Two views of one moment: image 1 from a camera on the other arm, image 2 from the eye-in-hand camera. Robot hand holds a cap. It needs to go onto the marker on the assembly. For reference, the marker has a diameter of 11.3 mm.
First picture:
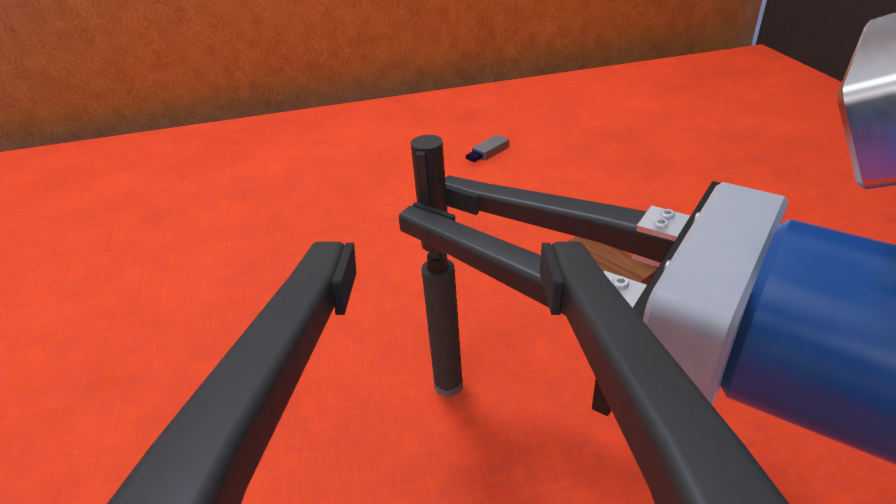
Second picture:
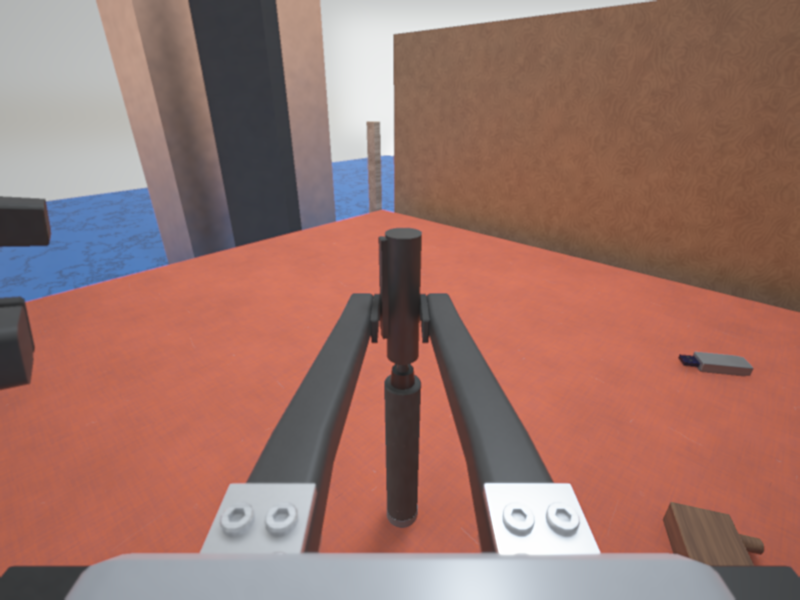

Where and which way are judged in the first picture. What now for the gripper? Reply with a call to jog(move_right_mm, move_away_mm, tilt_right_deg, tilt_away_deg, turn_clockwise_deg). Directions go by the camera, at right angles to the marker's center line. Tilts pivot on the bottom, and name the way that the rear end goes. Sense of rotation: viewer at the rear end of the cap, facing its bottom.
jog(0.0, 0.0, 0, 0, 0)
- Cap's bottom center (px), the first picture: [435, 244]
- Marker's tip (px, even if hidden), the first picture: [436, 247]
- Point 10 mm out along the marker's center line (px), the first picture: [434, 231]
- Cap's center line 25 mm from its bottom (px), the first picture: [431, 201]
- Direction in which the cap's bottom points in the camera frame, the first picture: [0.06, 0.80, 0.60]
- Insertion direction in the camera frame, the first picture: [0.06, 0.80, 0.60]
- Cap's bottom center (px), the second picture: [402, 355]
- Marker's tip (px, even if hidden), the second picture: [402, 359]
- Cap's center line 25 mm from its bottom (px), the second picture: [403, 305]
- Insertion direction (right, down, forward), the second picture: [0.00, 0.89, 0.45]
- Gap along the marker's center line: 2 mm
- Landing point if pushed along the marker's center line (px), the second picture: [402, 359]
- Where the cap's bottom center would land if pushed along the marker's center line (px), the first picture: [436, 247]
